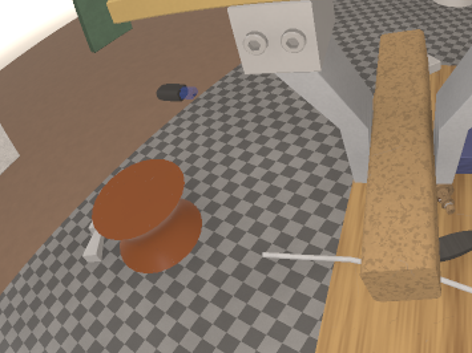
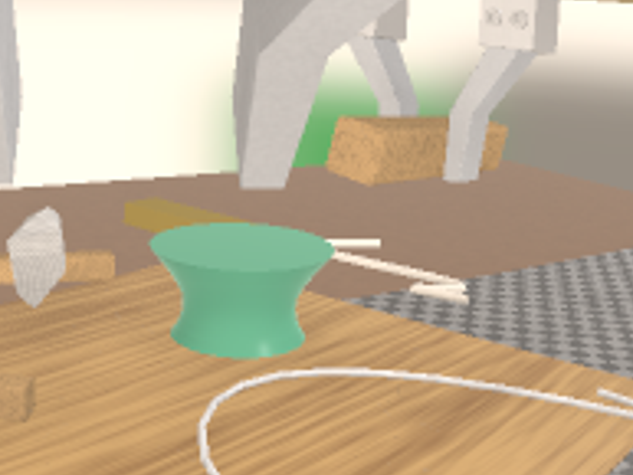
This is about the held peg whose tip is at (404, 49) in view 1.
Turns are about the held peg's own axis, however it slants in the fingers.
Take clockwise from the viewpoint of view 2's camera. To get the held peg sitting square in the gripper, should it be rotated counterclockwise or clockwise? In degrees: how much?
10° counterclockwise
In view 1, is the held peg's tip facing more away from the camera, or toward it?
away
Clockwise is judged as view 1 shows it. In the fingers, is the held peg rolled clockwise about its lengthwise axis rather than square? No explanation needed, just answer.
no
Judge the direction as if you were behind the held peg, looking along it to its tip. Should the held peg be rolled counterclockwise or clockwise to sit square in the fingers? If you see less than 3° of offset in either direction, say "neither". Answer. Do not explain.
clockwise
